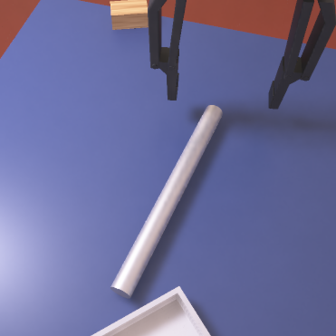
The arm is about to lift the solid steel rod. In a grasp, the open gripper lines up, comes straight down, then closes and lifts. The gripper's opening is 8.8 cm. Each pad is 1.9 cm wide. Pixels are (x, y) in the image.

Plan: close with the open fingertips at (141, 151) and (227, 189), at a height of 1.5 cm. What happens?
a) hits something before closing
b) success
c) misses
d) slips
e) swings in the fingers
d
